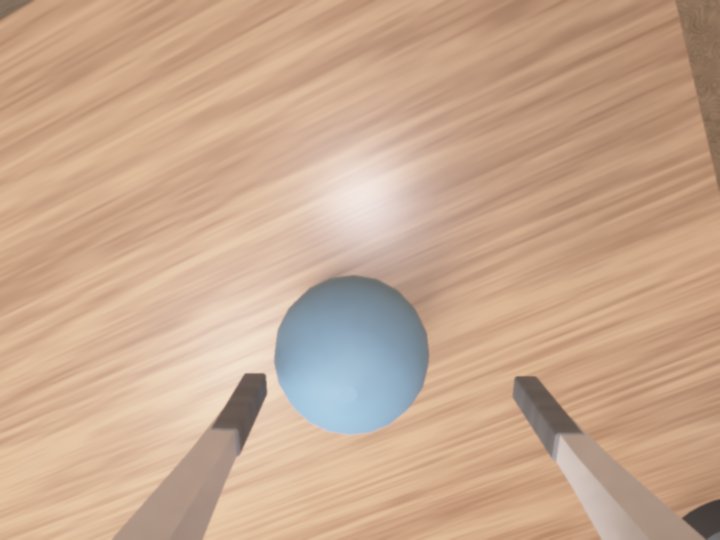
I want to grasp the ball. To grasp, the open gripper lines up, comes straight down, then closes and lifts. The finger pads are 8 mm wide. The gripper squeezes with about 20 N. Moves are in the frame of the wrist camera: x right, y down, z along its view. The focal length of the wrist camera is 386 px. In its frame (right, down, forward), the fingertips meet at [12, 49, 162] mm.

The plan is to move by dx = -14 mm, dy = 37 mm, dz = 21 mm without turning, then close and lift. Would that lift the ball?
No

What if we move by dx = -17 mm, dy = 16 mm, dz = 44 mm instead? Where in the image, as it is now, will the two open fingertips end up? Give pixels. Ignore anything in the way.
[255, 390] and [448, 393]

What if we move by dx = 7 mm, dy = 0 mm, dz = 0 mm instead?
[282, 384] and [528, 387]

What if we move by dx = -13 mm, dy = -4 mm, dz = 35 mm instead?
[258, 356] and [460, 358]

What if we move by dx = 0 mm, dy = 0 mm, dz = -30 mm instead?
[246, 410] and [547, 413]

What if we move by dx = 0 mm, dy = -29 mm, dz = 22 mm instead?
[278, 309] and [494, 311]

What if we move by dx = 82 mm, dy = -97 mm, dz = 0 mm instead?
[461, 154] and [708, 154]

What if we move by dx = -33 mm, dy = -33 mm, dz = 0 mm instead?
[188, 306] and [433, 308]

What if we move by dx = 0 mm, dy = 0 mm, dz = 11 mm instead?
[273, 377] and [503, 379]
